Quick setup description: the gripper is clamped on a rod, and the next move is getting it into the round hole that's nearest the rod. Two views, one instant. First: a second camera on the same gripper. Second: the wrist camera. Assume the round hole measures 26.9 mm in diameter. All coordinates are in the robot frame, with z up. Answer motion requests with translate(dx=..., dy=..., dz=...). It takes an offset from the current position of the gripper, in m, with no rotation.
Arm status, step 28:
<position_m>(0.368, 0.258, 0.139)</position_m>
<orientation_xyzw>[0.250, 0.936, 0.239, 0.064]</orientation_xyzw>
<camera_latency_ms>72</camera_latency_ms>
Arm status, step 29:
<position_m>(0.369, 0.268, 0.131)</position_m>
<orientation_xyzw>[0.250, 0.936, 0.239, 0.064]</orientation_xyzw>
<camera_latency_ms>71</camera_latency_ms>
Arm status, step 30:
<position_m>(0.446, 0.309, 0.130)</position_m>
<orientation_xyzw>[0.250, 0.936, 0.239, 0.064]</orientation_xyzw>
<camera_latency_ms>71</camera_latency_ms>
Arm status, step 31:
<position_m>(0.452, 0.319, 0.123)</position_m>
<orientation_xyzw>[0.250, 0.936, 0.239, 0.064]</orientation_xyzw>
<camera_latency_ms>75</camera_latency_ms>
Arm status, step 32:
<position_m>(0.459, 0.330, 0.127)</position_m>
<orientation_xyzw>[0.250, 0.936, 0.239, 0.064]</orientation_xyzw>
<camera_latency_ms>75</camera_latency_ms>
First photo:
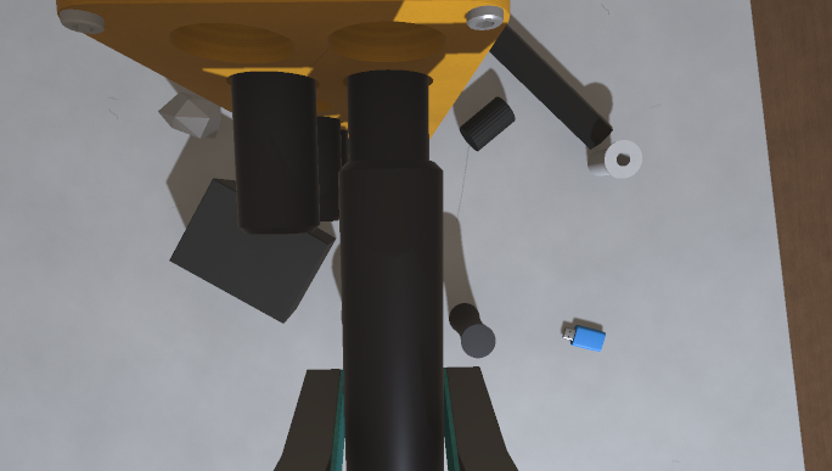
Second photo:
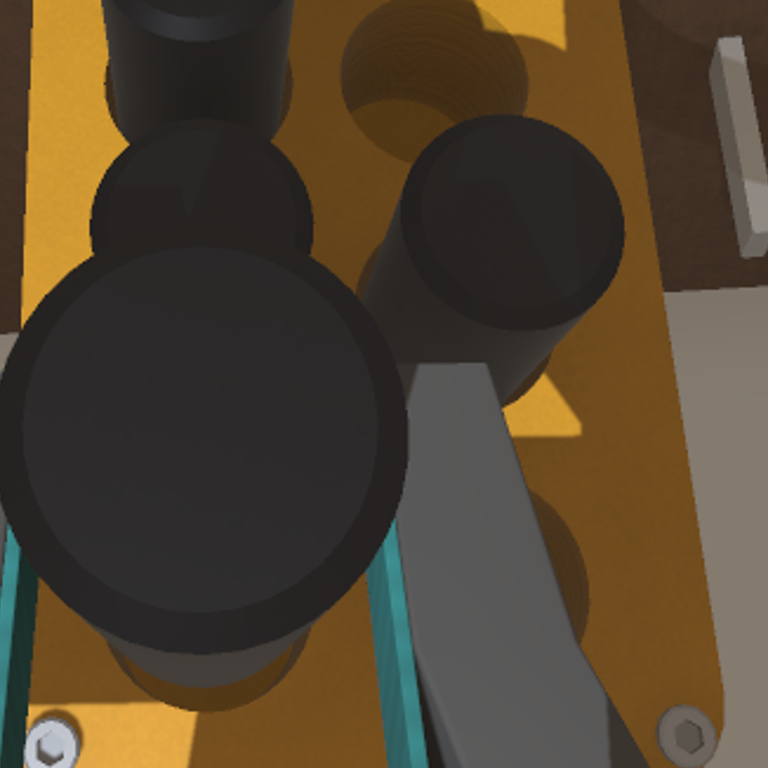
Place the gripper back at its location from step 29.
translate(dx=-0.090, dy=-0.062, dz=0.004)

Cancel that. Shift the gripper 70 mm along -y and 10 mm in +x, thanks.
translate(dx=0.010, dy=-0.070, dz=0.000)
